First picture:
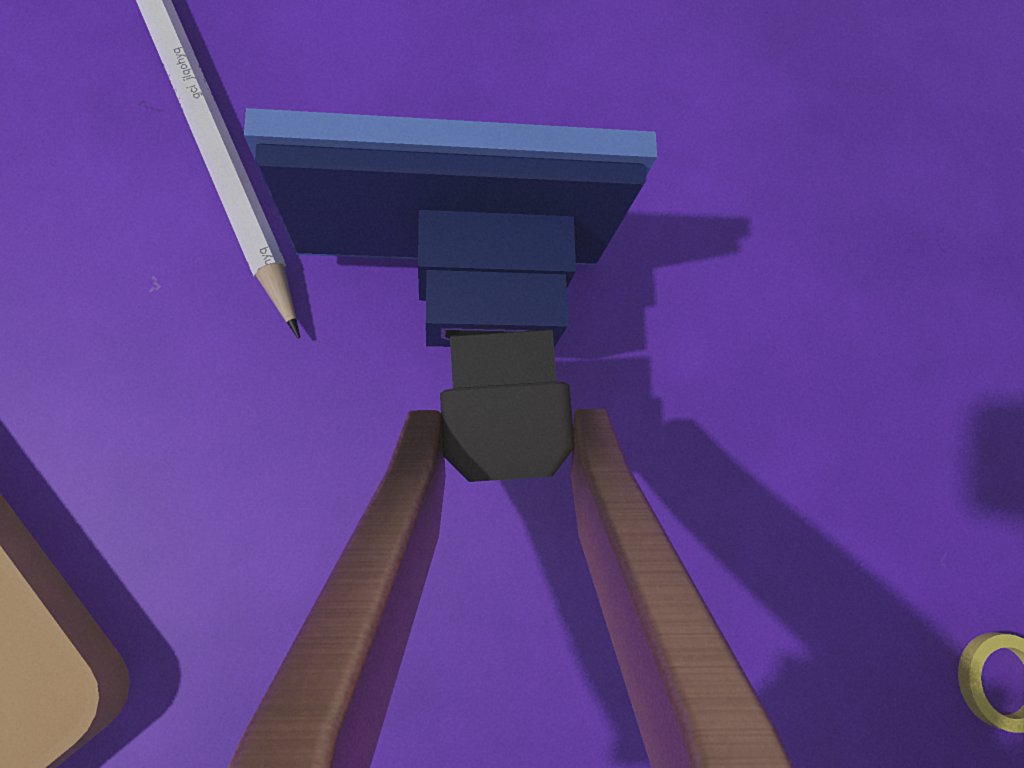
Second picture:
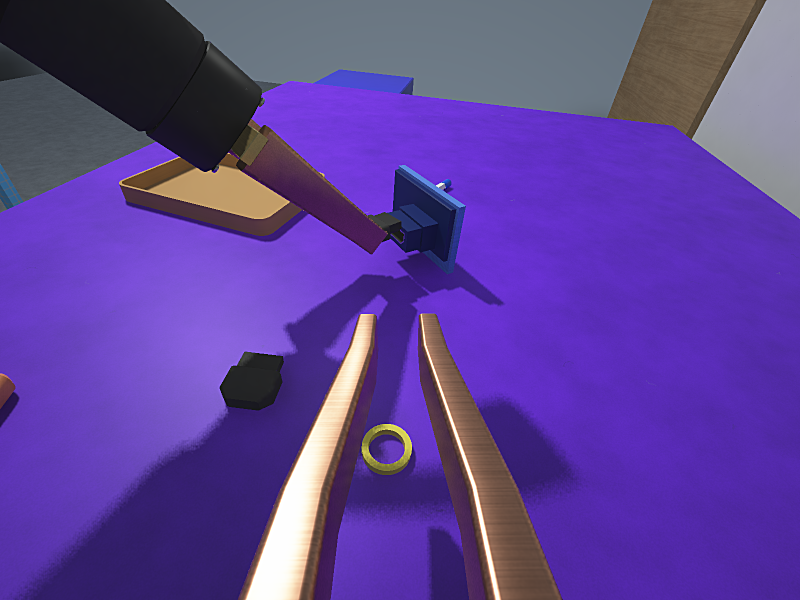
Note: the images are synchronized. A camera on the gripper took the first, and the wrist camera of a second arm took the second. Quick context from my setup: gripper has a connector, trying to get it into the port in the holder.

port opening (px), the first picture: (493, 336)
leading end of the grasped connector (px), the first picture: (501, 336)
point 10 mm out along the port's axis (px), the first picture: (494, 376)
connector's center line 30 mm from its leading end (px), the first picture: (509, 466)
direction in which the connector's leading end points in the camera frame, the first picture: [-0.07, -0.99, 0.13]
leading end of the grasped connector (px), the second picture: (393, 221)
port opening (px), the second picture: (395, 232)
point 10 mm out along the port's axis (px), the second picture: (385, 235)
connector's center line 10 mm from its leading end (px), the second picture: (382, 225)
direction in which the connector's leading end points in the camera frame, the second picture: [0.82, -0.39, 0.41]
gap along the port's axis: 3.2 mm
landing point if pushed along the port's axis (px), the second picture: (397, 220)
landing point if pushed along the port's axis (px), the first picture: (501, 323)
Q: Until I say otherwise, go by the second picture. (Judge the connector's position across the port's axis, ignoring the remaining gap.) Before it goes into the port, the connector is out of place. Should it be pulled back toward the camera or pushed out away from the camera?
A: Pushed out
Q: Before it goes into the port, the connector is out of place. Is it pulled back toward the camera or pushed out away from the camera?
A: Pulled back
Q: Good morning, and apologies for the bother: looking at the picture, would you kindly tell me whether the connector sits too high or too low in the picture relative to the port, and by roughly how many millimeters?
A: Too high, by 8.8 mm
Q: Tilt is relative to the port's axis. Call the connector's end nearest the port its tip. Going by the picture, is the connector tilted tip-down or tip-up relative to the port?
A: tip-up
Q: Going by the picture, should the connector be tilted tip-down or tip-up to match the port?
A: tip-down
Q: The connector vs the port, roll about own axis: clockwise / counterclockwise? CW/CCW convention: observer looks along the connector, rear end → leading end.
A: counterclockwise
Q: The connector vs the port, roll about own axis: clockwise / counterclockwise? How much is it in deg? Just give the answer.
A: counterclockwise, 6 deg
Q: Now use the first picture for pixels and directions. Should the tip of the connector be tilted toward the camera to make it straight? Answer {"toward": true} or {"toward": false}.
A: {"toward": false}
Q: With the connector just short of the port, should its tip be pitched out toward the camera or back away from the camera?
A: Back away from the camera
